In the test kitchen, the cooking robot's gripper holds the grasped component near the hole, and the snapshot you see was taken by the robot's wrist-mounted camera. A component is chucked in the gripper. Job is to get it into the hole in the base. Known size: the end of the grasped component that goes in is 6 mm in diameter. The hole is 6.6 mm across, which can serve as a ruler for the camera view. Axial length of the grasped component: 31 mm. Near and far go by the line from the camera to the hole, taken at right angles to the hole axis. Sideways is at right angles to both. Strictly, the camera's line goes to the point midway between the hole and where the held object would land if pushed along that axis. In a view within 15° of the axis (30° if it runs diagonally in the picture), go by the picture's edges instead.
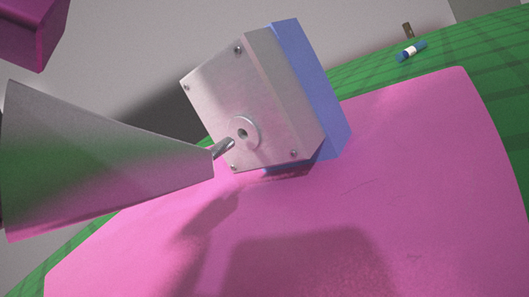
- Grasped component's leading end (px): (230, 141)
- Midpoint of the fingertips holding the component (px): (200, 167)
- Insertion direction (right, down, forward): [0.52, -0.50, 0.70]
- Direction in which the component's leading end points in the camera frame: [0.53, -0.43, 0.73]
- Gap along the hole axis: 9 mm
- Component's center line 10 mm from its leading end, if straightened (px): (217, 152)
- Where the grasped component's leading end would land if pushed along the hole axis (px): (241, 132)

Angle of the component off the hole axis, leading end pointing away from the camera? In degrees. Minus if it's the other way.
2

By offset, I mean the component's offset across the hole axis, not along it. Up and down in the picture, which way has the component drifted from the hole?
Up

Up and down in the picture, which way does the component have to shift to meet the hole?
Down

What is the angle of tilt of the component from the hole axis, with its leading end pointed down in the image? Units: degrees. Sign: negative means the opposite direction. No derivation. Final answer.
3
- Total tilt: 4 deg
